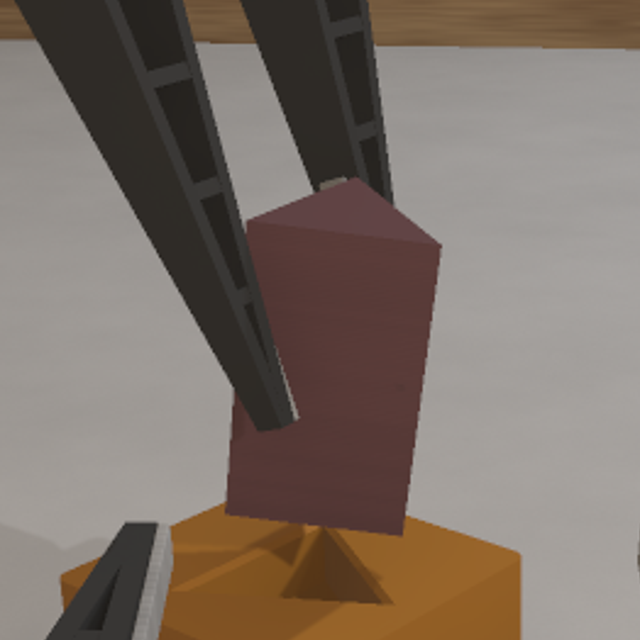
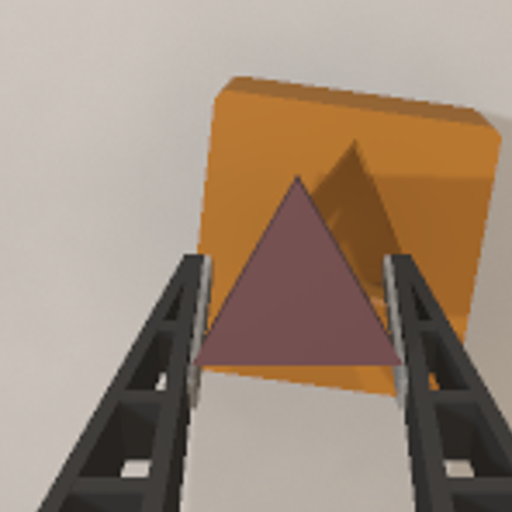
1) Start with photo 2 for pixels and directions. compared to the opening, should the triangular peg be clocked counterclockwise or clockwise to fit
clockwise
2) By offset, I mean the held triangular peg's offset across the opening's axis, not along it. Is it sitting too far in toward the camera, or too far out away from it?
Too far out away from it
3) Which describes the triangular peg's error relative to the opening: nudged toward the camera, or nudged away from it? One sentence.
It's nudged away from the camera.
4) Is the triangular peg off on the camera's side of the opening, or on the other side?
the other side
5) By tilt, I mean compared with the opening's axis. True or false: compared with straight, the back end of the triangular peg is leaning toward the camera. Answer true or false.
true
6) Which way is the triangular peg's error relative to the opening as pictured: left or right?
Left
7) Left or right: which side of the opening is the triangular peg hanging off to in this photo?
left
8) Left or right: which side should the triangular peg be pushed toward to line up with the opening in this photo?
right
